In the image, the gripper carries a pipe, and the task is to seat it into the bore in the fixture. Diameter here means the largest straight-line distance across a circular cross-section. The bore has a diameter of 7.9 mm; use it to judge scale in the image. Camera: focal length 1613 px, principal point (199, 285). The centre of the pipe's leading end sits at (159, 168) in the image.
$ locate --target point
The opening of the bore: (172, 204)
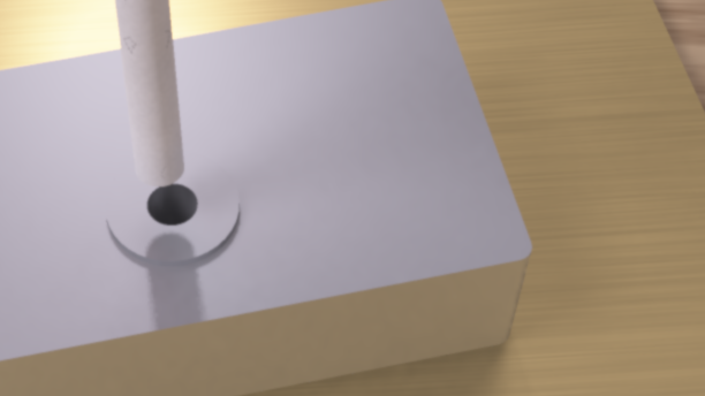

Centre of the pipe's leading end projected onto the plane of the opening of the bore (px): (163, 206)
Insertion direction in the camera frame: [0.04, 0.52, 0.85]

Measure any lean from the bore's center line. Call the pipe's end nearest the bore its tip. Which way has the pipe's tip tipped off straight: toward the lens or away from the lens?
Toward the lens, by 7°.

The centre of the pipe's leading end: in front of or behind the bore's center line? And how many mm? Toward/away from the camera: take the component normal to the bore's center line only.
0.2 mm in front

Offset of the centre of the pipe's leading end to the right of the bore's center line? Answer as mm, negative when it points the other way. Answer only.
-1.3

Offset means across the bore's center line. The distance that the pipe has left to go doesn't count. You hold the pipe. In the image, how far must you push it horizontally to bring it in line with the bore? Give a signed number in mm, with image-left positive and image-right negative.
-1.3 mm
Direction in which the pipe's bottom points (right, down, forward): [0.05, 0.62, 0.78]

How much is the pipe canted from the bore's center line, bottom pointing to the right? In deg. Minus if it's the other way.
0
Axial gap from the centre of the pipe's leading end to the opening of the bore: 10.0 mm
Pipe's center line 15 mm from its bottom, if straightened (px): (153, 106)
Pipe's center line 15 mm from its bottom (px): (152, 96)
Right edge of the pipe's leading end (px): (184, 166)
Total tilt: 7°
